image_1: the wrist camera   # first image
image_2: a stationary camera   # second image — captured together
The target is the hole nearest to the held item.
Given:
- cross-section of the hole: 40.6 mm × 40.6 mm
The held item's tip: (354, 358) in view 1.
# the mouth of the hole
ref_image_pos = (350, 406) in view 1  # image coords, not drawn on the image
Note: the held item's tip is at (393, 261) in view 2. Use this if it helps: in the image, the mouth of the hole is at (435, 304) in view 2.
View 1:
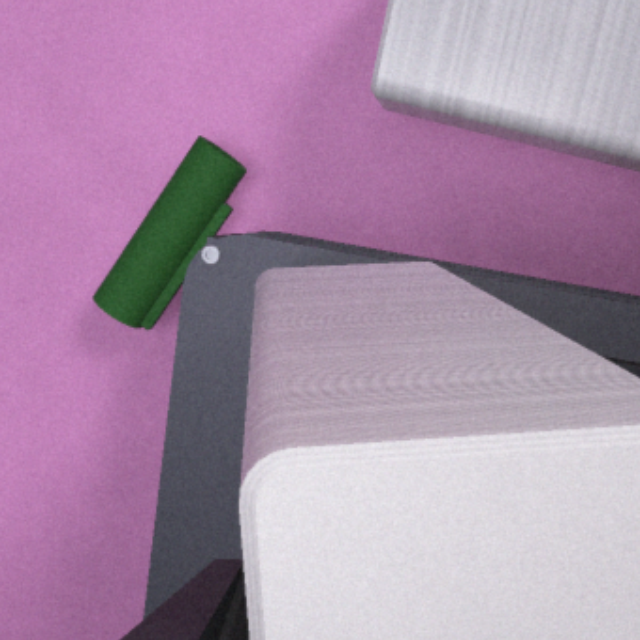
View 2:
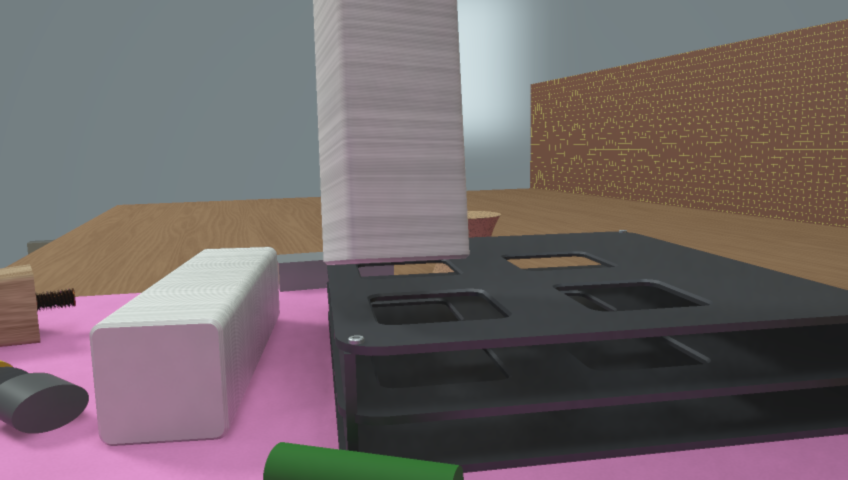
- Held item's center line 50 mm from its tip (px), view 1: (379, 411)
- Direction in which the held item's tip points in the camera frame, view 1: [-0.14, -0.26, 0.96]
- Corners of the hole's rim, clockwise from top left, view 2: (368, 294), (480, 288), (513, 316), (379, 325)
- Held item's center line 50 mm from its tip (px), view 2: (386, 108)
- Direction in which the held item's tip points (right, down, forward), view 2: [0.05, 1.00, -0.03]
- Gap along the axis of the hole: 14.9 mm
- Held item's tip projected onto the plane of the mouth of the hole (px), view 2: (394, 307)
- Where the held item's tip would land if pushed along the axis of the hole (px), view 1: (360, 348)
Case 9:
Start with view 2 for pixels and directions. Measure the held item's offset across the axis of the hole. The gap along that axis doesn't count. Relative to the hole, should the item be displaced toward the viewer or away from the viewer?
Away from the viewer
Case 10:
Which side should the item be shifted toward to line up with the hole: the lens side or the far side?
the far side
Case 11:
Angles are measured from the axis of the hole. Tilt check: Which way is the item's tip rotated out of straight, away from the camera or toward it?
The tip is rotated 10° toward the camera.
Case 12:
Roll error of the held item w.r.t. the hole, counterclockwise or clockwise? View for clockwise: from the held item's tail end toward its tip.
Counterclockwise
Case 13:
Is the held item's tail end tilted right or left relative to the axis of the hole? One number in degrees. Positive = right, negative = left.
-1
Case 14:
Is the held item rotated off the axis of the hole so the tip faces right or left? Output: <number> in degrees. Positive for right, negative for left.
1
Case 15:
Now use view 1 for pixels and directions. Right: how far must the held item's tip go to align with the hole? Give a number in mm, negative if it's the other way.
-2.5
